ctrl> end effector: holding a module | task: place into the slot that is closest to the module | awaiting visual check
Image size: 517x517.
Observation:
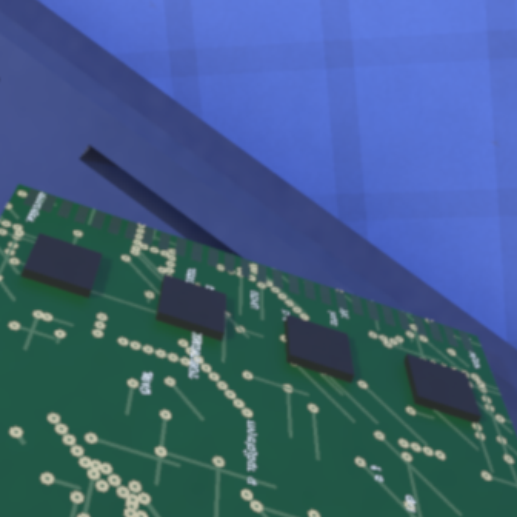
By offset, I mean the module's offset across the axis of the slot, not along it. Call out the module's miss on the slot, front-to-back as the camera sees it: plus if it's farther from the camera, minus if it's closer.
-4.9 mm
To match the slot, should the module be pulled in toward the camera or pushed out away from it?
Pushed out
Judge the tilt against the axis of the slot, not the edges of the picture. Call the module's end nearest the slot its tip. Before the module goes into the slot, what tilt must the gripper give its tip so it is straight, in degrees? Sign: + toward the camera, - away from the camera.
-3°
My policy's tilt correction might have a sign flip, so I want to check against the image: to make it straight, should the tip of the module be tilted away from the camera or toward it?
The tip should be tilted away from the camera.
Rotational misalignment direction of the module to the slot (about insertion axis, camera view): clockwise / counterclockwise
counterclockwise
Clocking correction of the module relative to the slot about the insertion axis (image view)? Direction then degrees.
CW 14 deg
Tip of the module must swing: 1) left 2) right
2
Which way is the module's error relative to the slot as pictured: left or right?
Left
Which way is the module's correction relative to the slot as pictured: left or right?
Right
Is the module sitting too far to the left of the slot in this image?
Yes
